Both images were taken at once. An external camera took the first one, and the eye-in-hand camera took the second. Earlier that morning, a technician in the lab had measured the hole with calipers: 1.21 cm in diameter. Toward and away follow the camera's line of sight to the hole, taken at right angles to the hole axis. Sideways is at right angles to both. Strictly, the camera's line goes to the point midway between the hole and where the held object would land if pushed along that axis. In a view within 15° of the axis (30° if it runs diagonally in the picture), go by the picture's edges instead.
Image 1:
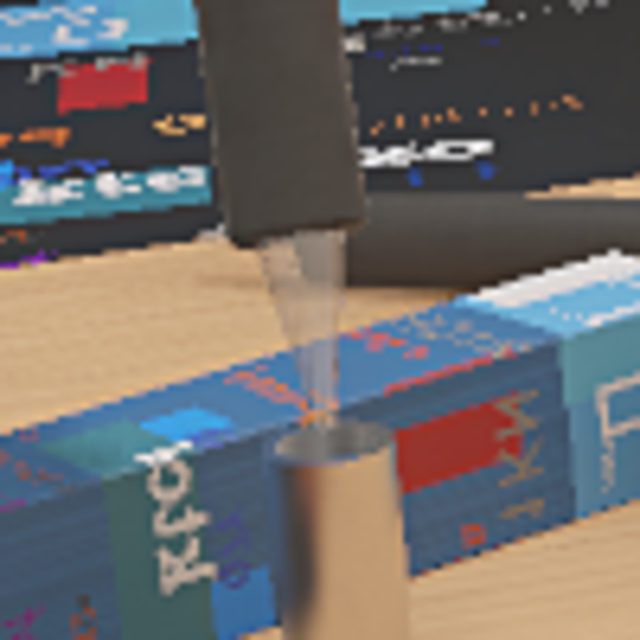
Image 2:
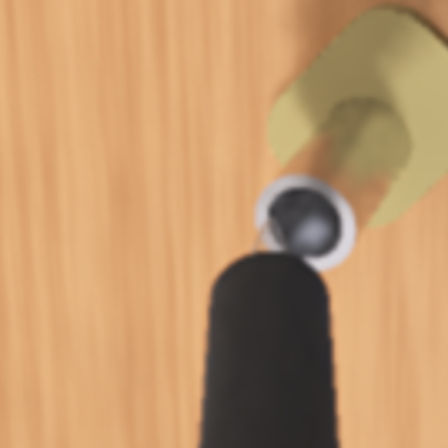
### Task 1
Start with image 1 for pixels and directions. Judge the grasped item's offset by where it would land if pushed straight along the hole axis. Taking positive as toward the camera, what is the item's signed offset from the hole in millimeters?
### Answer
+4 mm

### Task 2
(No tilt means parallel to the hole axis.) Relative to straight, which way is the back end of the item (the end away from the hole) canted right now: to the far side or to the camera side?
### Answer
Far side

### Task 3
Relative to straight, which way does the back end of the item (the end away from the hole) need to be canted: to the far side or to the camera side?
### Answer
Camera side

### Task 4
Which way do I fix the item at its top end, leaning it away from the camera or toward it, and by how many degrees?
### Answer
Toward the camera, 19.8°

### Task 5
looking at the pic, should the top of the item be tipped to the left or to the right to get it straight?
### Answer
right

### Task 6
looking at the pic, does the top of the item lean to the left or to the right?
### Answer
left
